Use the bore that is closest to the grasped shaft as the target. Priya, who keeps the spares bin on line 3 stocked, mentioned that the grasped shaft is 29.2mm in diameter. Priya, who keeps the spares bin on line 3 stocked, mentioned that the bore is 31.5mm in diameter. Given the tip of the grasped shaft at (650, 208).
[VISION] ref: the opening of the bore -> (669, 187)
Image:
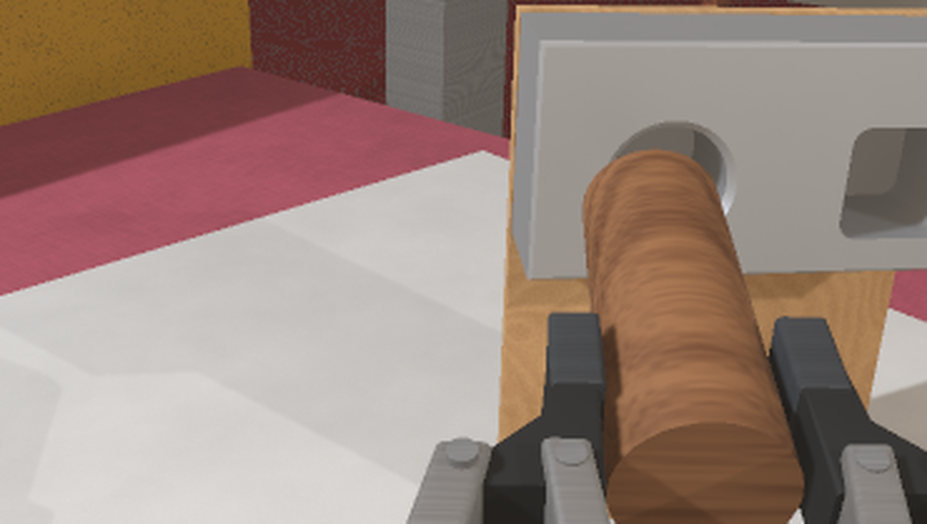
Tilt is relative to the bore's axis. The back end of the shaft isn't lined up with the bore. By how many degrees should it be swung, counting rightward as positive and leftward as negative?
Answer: +8.3°
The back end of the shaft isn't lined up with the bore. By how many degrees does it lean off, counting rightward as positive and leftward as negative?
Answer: -8.3°
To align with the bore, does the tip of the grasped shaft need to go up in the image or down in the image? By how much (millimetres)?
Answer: 11.3 mm down
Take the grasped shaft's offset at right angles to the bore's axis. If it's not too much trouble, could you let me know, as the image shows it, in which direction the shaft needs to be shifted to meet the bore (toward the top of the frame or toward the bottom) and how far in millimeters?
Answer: Toward the bottom of the frame, 11.3 mm
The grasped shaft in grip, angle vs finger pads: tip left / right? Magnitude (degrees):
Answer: 0.0°
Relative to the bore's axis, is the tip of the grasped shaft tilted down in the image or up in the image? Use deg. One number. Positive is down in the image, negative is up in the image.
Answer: -9.3
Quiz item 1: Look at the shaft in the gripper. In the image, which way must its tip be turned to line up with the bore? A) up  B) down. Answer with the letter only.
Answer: B
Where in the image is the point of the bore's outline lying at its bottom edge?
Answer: (665, 243)
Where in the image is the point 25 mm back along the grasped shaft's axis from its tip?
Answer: (663, 279)
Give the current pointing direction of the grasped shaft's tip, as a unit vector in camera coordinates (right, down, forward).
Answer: [0.02, -0.52, 0.85]
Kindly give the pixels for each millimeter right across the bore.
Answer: 3.8
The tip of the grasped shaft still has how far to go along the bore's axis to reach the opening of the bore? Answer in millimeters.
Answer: 37.6 mm
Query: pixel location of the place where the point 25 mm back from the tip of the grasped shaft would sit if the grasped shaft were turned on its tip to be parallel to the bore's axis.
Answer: (684, 260)
